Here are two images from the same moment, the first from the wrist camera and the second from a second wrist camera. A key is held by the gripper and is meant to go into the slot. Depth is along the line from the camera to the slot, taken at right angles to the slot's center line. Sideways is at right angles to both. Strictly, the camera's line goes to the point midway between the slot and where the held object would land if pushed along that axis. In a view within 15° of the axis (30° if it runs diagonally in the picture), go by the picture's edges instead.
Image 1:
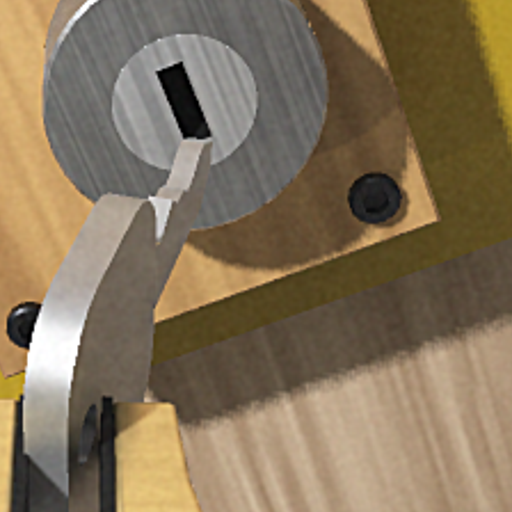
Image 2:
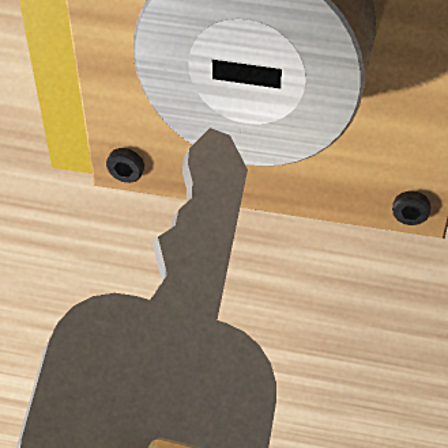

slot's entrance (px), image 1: (184, 104)
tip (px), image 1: (200, 150)
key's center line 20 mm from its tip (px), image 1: (134, 289)
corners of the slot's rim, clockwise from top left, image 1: (155, 71), (182, 61), (212, 135), (186, 145)
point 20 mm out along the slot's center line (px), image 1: (199, 194)
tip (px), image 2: (217, 135)
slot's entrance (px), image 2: (246, 74)
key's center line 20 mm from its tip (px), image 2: (175, 320)
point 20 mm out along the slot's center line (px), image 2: (203, 189)
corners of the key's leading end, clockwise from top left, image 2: (210, 127), (230, 135), (223, 143), (204, 136)
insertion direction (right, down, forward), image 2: [0.16, -0.72, 0.67]
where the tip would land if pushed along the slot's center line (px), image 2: (243, 67)
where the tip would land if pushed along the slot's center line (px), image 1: (190, 97)

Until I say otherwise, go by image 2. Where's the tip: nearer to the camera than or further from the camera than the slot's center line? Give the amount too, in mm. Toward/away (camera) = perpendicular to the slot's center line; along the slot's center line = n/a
nearer, 0.6 mm

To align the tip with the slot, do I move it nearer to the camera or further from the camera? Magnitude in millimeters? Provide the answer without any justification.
further, 0.6 mm

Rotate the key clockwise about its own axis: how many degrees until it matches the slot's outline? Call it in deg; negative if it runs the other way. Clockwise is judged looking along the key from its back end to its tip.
-24

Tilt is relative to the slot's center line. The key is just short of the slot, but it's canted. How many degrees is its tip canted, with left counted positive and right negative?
+7°

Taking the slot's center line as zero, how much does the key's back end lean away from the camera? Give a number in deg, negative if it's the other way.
18

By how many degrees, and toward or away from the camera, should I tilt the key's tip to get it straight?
18 degrees, away from the camera.

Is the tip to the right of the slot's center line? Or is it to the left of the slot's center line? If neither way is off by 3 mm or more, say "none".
none

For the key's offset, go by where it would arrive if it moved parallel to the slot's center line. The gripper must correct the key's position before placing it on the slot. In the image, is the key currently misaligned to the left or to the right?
To the left
